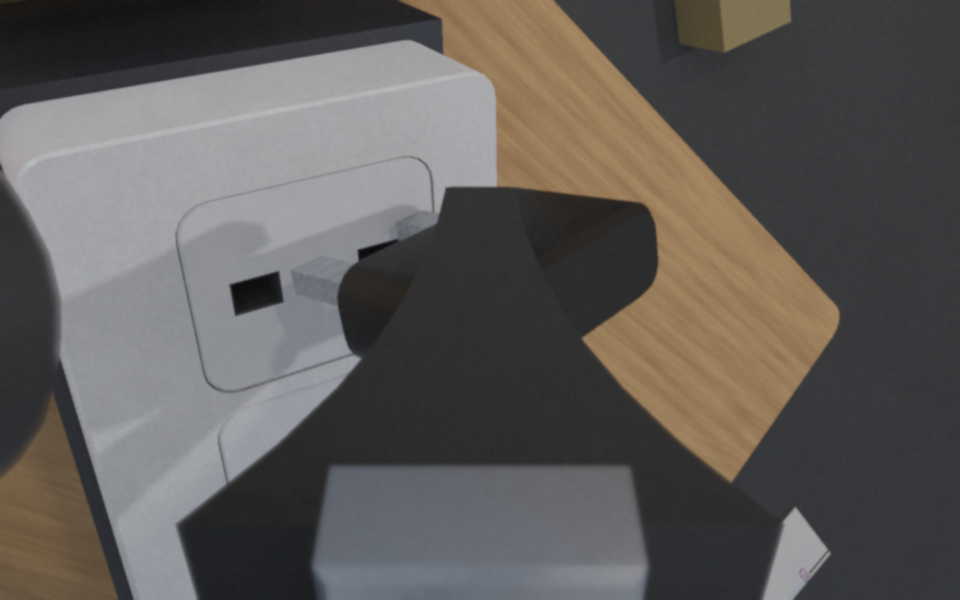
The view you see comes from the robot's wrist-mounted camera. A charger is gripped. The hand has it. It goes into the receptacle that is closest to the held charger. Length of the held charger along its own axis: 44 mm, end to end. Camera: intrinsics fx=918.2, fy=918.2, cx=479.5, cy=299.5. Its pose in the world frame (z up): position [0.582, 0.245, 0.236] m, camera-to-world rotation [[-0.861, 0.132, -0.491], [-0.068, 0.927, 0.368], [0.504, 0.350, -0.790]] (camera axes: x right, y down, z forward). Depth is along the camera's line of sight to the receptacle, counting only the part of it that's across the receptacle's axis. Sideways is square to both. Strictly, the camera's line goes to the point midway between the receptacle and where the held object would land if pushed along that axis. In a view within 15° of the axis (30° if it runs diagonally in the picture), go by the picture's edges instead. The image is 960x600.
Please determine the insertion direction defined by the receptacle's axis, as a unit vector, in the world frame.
[0.01, -0.09, -1.00]
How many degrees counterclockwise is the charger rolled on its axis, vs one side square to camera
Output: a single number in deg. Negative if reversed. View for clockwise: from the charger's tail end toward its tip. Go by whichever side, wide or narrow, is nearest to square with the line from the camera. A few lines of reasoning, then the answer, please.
Across its tip, its midline runs from x=357, y=238 to x=362, y=260
Square to the camera, that would run from x=362, y=237 to x=357, y=261
So it's rolled about 30° counterclockwise
Answer: +30
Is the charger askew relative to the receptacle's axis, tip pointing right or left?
left
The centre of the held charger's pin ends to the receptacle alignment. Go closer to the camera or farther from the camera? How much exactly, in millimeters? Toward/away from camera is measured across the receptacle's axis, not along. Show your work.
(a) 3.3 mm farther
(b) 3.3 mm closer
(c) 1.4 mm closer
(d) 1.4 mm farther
Tip at x=360, y=249, receptacle at x=320, y=275
Gap along the axis ≈ 4.6 mm
Pushed straight in, it lands at x=349, y=238
Its miss has a component of 6.9 px closer to the camera
Scale that way ≈ 5.08 px/mm
Offset = 6.9 / 5.08 = 1.4 mm
Answer: d
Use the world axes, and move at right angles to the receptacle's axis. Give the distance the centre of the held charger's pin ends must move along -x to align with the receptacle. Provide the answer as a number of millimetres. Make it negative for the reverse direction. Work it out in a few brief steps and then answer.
Move right ≈ -7.6 mm, along [-0.74, -0.67, 0.05]
Move farther from the camera ≈ 1.4 mm, along [-0.67, 0.74, -0.07]
x: -7.6 × -0.74 + 1.4 × -0.67 = 4.7 mm
Answer: -4.7
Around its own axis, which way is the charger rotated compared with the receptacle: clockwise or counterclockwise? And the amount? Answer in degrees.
counterclockwise, 1°
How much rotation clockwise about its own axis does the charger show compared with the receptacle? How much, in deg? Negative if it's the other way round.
-1
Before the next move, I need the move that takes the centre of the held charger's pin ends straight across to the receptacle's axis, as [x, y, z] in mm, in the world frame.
[4.7, 6.1, -0.5]
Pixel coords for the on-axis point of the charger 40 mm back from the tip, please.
x=554, y=290
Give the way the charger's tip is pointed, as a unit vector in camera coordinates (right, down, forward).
[-0.73, -0.17, 0.66]
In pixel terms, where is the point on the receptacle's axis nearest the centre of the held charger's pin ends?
x=331, y=287
